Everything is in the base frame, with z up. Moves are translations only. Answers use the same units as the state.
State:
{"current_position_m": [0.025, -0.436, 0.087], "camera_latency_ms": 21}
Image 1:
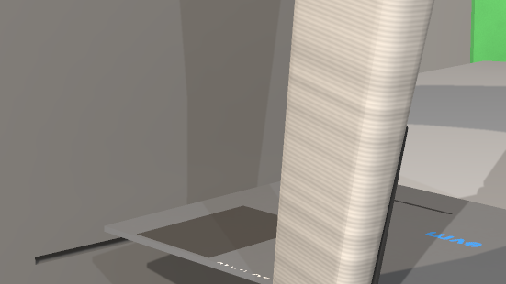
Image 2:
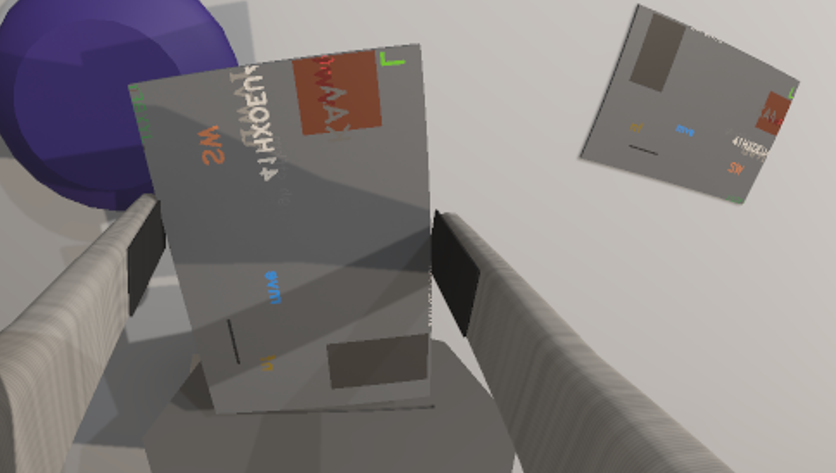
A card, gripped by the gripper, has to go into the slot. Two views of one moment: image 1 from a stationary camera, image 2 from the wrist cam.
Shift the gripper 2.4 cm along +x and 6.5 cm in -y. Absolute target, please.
[0.049, -0.501, 0.087]
